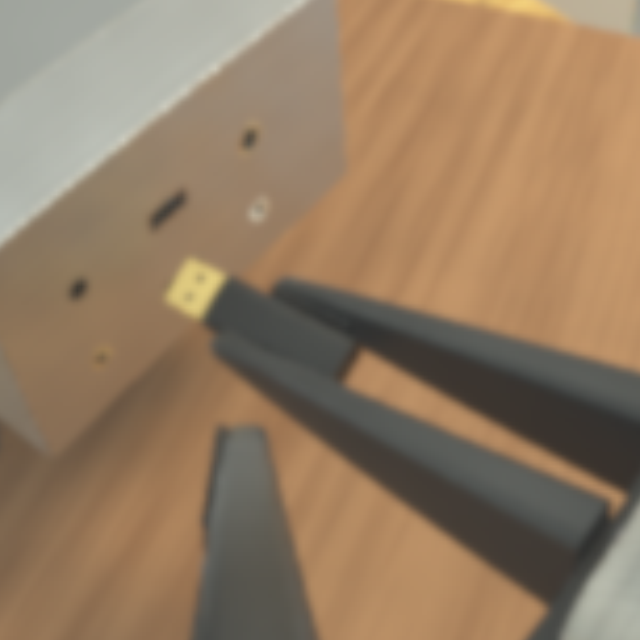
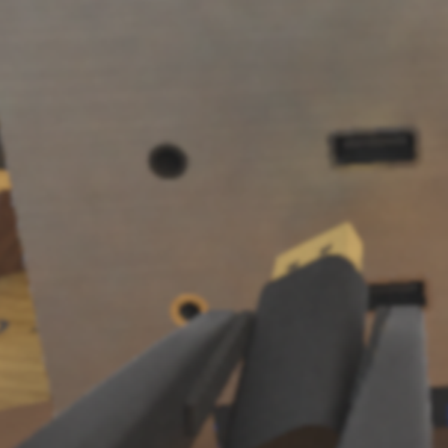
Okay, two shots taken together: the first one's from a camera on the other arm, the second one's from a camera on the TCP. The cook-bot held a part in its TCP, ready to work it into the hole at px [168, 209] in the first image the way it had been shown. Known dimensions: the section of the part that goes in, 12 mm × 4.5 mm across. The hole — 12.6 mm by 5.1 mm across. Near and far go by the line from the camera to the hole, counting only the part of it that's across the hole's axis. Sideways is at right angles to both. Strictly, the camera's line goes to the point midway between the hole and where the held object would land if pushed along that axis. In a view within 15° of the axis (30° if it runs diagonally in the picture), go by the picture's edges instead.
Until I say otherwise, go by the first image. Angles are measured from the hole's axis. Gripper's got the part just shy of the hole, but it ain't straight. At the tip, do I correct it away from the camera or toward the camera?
Away
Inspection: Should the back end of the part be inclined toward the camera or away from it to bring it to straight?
The back end should be inclined 5° toward the camera.
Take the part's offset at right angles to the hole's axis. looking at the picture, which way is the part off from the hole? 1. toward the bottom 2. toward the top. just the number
1
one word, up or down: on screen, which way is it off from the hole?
down
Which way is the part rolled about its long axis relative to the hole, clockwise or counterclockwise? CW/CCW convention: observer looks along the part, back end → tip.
counterclockwise
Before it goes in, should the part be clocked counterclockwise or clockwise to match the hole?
clockwise
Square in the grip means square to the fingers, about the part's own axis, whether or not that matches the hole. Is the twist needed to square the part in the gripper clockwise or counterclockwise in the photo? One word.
clockwise
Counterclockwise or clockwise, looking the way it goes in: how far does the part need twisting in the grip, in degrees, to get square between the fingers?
clockwise, 26 degrees
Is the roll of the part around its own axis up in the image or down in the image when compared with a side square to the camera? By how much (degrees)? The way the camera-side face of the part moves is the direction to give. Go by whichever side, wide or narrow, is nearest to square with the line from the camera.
Can't tell exactly from this view: probably between 21° up and 14° down. I'd look again from closer, or from another side.
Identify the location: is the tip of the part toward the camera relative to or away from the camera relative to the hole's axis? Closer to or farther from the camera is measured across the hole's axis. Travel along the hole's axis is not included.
away
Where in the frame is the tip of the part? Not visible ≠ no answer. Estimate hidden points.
x=179, y=280
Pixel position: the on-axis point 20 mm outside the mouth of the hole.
x=230, y=242
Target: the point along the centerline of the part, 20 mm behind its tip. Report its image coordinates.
x=245, y=316
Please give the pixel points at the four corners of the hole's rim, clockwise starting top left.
x=149, y=217, x=183, y=187, x=186, y=202, x=152, y=232
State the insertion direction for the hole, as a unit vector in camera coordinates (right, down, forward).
[-0.81, -0.36, 0.45]
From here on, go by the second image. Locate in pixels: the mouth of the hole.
x=375, y=148
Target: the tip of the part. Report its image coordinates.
x=319, y=250
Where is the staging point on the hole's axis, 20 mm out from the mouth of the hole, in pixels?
x=363, y=197
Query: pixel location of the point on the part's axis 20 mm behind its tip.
x=308, y=324
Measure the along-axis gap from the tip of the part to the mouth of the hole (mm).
8.8 mm
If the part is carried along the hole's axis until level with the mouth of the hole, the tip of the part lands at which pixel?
x=327, y=226
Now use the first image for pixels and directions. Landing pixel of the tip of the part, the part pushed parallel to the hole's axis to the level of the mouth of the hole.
x=153, y=265
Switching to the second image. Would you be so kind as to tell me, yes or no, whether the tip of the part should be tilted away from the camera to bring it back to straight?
Yes
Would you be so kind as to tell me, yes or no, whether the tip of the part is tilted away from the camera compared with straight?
No
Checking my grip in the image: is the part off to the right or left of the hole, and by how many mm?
Left, 4.0 mm
